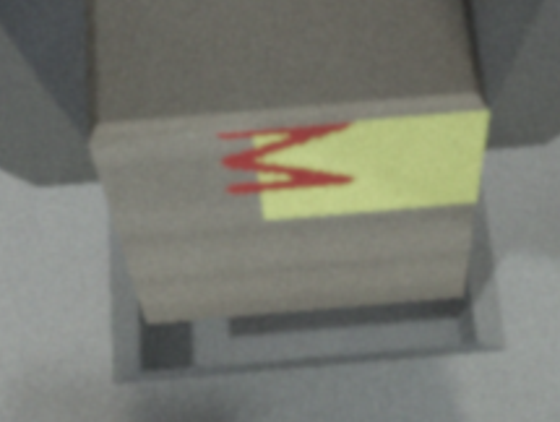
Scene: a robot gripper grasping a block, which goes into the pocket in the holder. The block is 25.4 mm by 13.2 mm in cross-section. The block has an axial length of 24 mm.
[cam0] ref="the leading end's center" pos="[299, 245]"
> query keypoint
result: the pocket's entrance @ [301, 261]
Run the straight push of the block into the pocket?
Yes. It's lined up and straight, so slide it straight in.
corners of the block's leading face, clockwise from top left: [153, 198], [434, 174], [450, 293], [158, 318]
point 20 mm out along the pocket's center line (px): [287, 104]
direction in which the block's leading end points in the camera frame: [0.01, 0.34, 0.94]
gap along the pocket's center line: 2.5 mm
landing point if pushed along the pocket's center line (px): [301, 261]
